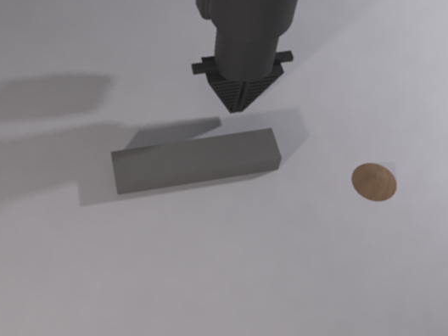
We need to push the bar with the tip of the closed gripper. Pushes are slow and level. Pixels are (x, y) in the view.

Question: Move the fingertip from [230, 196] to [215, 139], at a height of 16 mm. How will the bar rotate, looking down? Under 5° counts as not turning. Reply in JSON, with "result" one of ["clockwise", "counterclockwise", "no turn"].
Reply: {"result": "counterclockwise"}
